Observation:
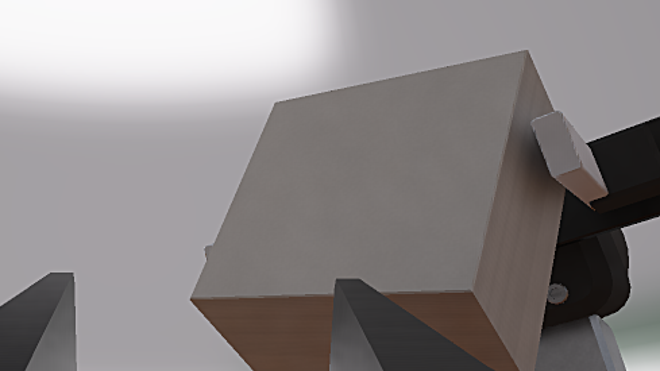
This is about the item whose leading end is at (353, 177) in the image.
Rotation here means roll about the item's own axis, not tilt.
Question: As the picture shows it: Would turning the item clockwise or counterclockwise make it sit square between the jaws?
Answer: counterclockwise

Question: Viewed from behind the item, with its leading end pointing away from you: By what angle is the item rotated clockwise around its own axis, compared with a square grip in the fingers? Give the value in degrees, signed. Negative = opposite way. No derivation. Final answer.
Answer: -18

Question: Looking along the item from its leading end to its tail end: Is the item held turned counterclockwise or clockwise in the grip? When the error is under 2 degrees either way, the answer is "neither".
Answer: clockwise

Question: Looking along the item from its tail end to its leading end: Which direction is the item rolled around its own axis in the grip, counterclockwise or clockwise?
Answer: counterclockwise

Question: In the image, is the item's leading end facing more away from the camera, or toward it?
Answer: toward
